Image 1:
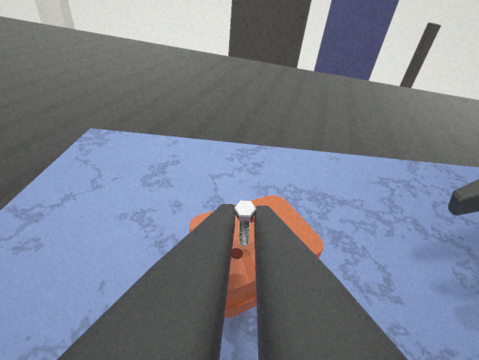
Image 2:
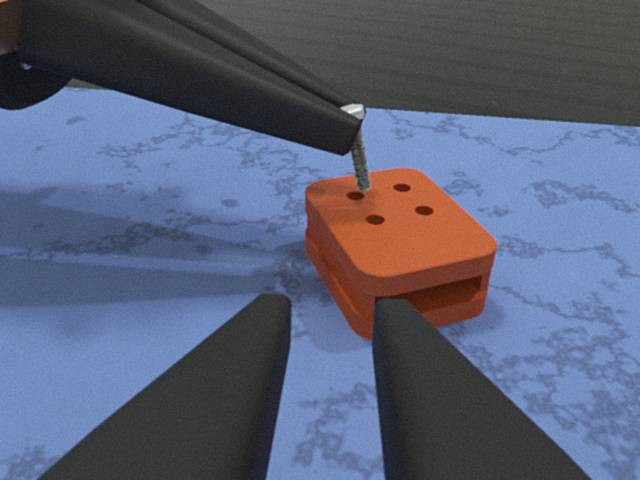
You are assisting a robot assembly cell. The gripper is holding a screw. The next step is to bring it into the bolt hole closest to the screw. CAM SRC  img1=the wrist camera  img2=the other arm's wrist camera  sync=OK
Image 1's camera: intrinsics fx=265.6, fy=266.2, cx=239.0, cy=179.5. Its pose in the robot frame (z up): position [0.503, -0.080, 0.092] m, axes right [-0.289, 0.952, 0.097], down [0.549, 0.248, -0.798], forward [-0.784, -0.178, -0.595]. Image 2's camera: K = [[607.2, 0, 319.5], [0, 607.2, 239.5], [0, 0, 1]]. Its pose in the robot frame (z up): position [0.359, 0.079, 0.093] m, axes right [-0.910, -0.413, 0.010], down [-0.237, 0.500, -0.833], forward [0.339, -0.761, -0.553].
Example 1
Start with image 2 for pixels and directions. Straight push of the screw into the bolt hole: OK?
Not yet. Tilt the screw's top 12° right and 6° toward the camera, pivoting on its tip. Move the screw 3.0 mm left and 3.2 mm away from the camera. Then guide it straight in.
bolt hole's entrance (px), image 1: (236, 253)
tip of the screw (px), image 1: (243, 242)
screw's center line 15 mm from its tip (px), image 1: (244, 225)
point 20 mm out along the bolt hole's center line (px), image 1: (240, 224)
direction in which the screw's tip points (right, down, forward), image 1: [-0.01, 0.65, 0.76]
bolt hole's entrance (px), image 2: (355, 195)
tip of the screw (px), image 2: (364, 188)
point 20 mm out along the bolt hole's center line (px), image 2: (357, 142)
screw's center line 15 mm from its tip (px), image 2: (357, 146)
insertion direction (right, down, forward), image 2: [-0.01, 0.83, 0.55]
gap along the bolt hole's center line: 4.7 mm
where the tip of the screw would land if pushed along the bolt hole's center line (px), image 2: (363, 200)
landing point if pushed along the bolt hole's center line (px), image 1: (242, 248)
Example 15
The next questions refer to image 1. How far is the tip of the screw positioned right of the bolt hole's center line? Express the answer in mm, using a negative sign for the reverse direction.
2.6
